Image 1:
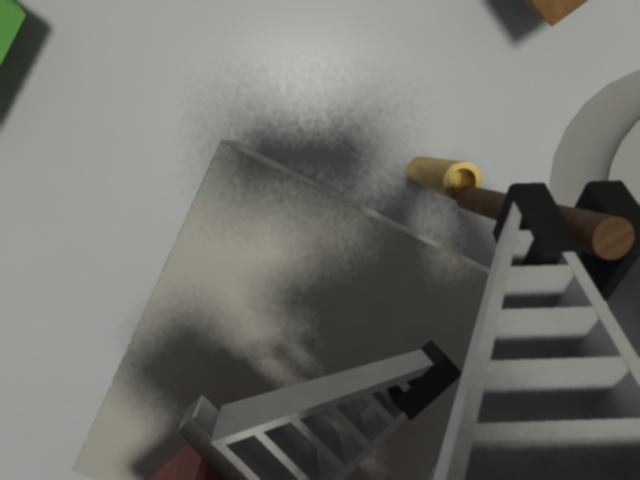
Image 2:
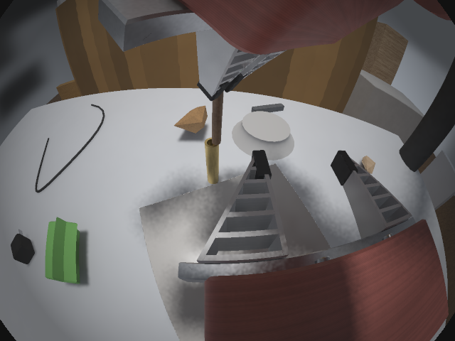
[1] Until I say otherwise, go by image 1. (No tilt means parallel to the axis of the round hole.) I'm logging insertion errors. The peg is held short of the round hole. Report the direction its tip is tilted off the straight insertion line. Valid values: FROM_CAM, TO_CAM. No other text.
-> TO_CAM

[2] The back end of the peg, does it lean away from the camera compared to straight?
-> Yes

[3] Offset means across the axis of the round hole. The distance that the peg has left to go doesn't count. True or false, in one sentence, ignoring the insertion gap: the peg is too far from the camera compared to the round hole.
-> True, it is too far from the camera.

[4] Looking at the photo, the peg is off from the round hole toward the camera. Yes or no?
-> No

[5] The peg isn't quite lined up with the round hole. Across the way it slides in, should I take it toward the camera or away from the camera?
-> toward

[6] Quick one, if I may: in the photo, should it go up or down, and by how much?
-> Up, 4 mm
